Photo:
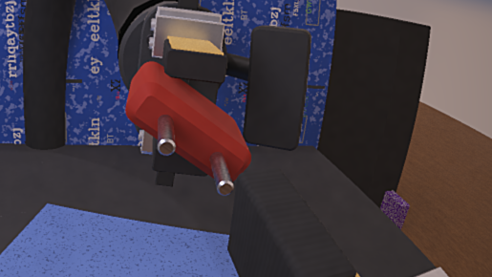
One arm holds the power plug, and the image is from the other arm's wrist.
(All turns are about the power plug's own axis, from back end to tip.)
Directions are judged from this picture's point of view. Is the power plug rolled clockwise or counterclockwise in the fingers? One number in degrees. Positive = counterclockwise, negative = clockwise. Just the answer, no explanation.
-30

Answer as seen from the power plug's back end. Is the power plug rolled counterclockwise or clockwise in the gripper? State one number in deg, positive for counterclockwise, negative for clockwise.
+30

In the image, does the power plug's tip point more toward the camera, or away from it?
toward

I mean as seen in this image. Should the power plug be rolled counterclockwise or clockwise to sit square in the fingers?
counterclockwise
